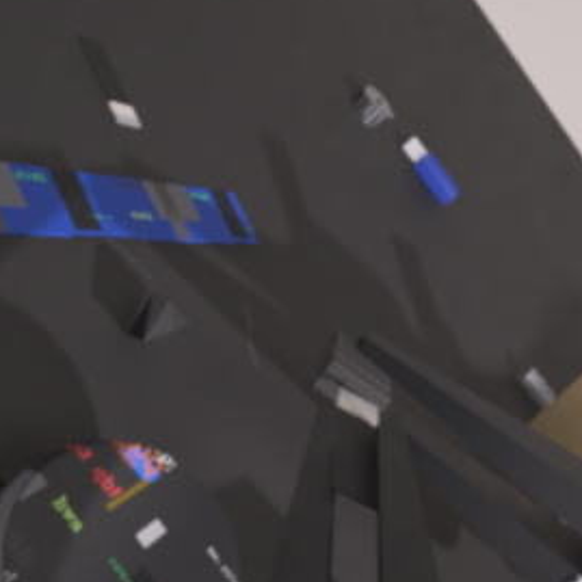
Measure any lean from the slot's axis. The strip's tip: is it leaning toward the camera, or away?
away
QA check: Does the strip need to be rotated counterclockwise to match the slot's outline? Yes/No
No
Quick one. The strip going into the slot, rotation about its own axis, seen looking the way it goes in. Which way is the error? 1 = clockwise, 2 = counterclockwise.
2
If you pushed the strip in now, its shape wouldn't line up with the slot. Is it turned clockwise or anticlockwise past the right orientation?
It's turned anticlockwise past it.
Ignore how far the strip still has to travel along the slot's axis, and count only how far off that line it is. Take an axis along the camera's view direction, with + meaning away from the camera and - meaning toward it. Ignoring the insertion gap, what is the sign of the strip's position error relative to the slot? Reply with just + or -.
-
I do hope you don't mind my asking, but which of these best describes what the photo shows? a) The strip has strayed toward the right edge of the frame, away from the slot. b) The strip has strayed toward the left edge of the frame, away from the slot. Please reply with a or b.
a
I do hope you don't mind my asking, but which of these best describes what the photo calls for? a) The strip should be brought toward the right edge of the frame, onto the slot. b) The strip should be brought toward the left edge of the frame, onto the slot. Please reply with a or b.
b
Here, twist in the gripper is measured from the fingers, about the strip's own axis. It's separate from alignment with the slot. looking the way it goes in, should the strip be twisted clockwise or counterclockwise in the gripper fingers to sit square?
counterclockwise
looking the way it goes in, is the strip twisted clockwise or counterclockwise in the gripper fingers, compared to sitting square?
clockwise
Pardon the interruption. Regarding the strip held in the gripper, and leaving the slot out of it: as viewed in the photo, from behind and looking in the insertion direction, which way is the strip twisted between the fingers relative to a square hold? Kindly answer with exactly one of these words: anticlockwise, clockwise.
clockwise
